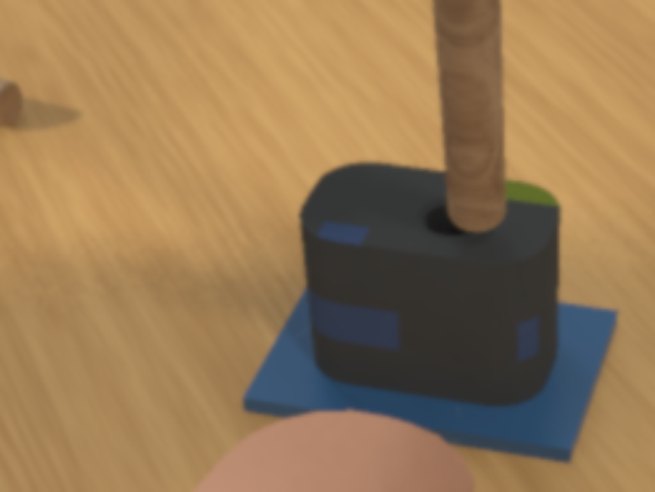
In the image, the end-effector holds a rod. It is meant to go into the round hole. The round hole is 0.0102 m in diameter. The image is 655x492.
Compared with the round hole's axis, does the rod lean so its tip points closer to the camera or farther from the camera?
Farther
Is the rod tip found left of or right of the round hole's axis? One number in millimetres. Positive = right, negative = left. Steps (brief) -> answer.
Tip at (477, 209), round hole at (453, 215)
Gap along the axis ≈ 5.6 mm
Pushed straight in, it lands at (477, 238)
Its miss has a component of 23.3 px right
Scale that way ≈ 6.06 px/mm
Offset = 23.3 / 6.06 = 3.8 mm
Answer: +3.8
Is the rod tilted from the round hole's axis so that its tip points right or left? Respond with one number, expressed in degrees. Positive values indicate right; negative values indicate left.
+1
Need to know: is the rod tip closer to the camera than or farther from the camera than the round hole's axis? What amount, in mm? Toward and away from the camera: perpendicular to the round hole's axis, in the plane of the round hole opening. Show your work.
Tip at (477, 209), round hole at (453, 215)
Gap along the axis ≈ 5.6 mm
Pushed straight in, it lands at (477, 238)
Its miss has a component of 23.6 px closer to the camera
Scale that way ≈ 3.37 px/mm
Offset = 23.6 / 3.37 = 7.0 mm
Answer: 7.0 mm closer
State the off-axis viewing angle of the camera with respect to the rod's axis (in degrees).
36
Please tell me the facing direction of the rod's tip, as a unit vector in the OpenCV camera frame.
[-0.01, 0.41, 0.91]
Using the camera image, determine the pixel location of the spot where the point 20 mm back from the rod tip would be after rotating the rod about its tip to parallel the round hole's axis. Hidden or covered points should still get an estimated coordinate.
(475, 97)
